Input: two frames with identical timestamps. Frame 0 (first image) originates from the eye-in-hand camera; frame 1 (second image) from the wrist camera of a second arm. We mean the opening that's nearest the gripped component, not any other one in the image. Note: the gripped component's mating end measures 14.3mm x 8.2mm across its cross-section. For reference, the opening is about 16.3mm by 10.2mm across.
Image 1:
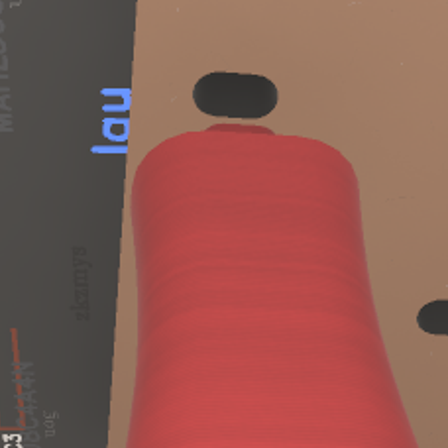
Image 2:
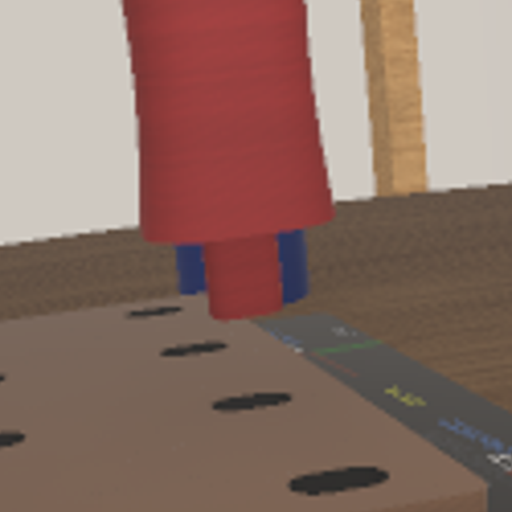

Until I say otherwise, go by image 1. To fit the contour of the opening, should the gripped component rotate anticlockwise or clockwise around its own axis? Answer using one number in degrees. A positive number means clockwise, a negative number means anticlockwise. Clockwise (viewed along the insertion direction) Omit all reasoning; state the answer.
-0.3

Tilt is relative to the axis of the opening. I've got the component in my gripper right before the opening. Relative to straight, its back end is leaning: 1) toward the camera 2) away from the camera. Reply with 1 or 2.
1

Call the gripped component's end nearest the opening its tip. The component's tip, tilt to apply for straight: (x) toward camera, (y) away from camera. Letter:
x

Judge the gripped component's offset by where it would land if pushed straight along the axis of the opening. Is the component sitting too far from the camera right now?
No

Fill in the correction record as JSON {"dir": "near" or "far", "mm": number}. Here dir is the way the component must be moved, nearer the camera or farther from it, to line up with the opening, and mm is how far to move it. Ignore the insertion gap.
{"dir": "far", "mm": 2.3}

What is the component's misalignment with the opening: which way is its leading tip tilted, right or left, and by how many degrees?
Left, 1.9 degrees

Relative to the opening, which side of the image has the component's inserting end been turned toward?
Left
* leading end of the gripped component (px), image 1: (238,143)
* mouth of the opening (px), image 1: (235,95)
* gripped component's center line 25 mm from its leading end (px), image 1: (247,235)
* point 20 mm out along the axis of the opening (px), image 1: (237,160)
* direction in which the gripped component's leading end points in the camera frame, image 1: [-0.03, -0.41, 0.91]
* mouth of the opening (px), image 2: (252,401)
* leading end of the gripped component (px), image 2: (247,312)
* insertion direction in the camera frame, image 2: [0.09, 0.95, 0.28]
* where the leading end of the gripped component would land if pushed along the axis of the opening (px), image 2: (255,404)
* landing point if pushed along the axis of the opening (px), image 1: (236,85)
